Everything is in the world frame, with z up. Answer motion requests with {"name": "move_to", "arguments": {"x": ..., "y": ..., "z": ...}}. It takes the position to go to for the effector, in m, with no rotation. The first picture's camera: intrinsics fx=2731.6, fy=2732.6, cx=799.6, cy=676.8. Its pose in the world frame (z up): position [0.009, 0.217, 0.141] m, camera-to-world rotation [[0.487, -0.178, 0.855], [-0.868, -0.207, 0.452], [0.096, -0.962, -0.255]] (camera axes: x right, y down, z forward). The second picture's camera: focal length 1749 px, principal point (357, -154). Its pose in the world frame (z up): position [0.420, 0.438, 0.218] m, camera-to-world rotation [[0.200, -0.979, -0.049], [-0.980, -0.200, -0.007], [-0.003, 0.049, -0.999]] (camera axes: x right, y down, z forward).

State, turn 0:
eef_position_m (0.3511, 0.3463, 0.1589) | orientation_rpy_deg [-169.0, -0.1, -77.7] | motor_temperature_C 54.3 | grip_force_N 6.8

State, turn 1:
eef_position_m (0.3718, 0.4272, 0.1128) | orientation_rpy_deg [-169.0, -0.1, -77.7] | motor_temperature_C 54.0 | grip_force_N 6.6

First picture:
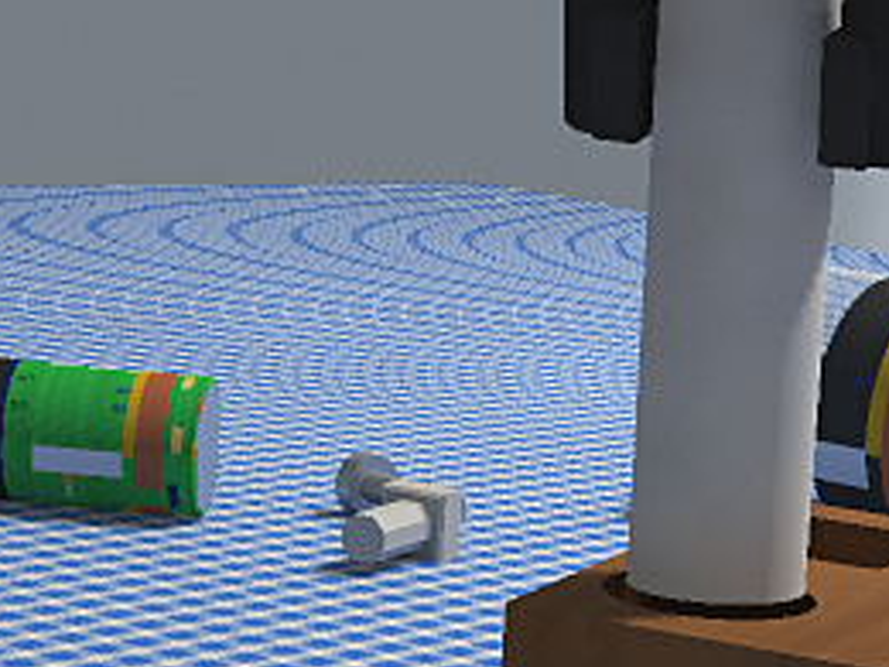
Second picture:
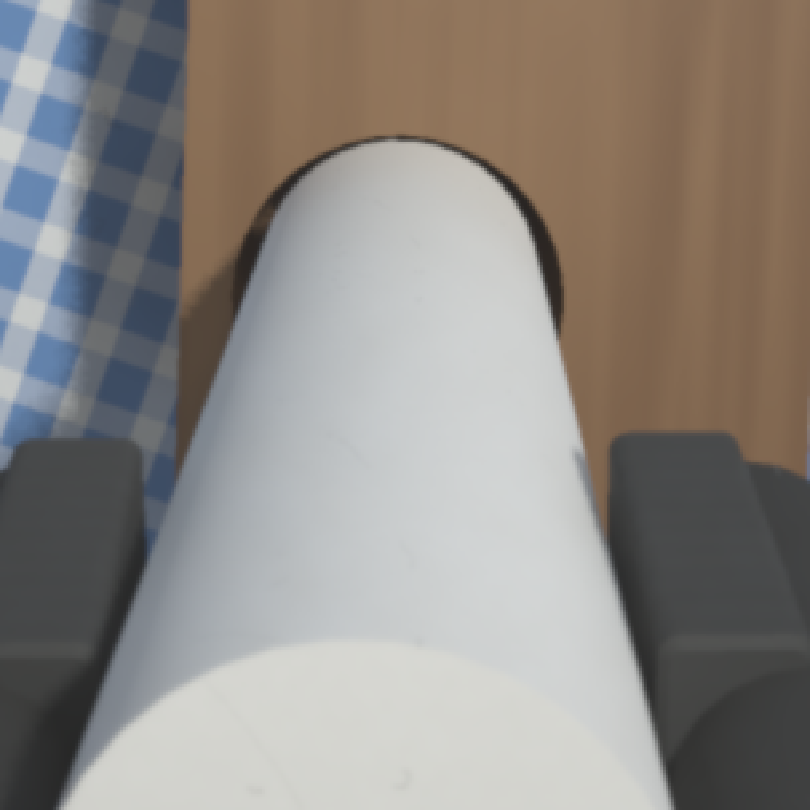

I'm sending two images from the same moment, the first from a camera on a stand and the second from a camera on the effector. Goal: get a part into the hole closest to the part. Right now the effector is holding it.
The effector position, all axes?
(0.3718, 0.4272, 0.1128)
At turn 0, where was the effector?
(0.3511, 0.3463, 0.1589)
